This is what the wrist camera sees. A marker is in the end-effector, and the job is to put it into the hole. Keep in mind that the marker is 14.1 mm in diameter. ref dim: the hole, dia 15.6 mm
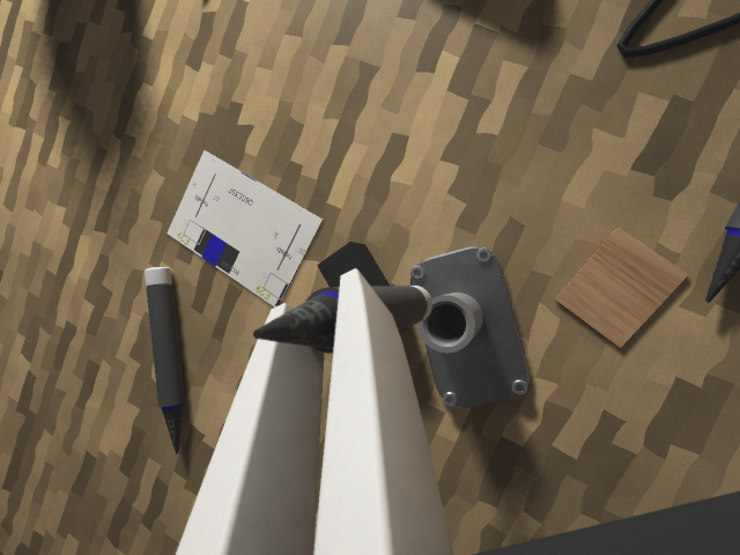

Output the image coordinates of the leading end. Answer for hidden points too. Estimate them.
x=414, y=304
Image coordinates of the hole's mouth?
x=445, y=324
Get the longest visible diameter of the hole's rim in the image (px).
40 px
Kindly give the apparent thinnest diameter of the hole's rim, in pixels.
38 px
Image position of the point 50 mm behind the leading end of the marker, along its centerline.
x=371, y=312
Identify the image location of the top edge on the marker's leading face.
x=414, y=288
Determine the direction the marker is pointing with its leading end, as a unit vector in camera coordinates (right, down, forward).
[0.34, 0.01, 0.94]
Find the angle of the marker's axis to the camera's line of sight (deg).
13 degrees
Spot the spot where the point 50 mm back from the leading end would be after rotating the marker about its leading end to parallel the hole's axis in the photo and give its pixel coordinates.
x=370, y=314
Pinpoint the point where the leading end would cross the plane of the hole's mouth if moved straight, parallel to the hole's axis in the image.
x=423, y=302
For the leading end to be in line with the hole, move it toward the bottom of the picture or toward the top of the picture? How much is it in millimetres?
down, 8.5 mm
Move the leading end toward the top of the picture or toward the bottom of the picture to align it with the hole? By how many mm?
down, 8.5 mm
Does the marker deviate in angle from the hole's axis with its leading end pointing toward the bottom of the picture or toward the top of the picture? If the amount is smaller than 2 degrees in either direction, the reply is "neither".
neither
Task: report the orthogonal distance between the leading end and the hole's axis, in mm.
12.4 mm
